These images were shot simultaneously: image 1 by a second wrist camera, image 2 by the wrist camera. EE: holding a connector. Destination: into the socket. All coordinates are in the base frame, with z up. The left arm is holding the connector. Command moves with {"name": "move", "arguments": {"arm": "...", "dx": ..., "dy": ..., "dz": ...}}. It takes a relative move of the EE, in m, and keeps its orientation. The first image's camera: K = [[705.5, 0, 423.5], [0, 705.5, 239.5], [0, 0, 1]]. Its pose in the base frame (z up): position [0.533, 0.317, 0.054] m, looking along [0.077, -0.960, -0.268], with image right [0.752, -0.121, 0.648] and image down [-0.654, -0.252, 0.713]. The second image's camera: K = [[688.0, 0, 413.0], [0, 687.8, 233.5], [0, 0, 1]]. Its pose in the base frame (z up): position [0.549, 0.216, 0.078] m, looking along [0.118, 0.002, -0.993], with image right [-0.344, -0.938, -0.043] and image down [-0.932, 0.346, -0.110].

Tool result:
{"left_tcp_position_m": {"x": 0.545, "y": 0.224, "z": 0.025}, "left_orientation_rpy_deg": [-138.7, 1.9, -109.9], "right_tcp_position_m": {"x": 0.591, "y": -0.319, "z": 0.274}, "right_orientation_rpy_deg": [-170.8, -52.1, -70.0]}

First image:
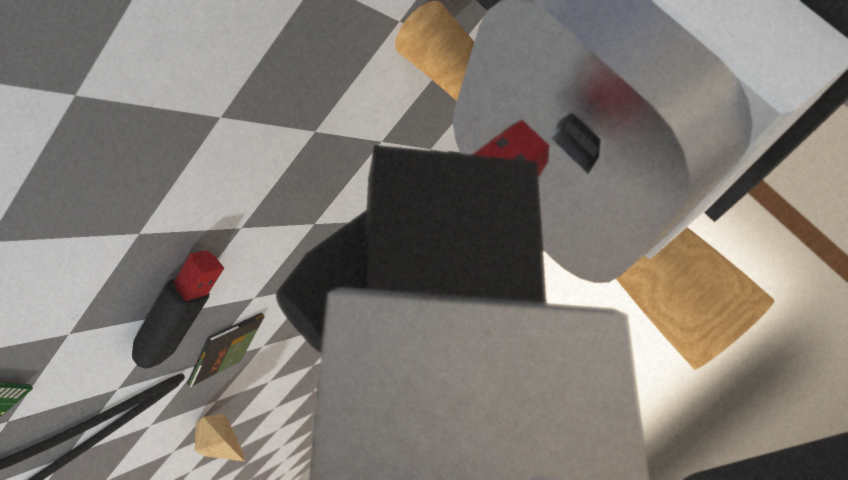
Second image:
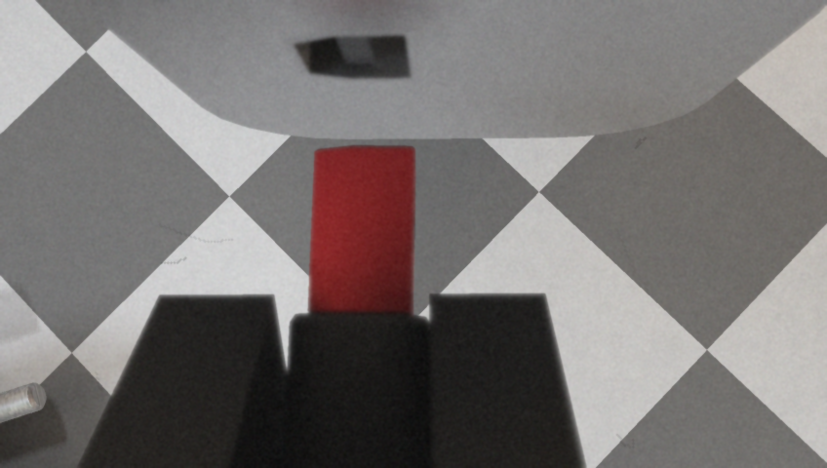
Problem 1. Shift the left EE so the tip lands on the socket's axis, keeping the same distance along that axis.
{"name": "move", "arguments": {"arm": "left", "dx": 0.000, "dy": 0.001, "dz": 0.004}}
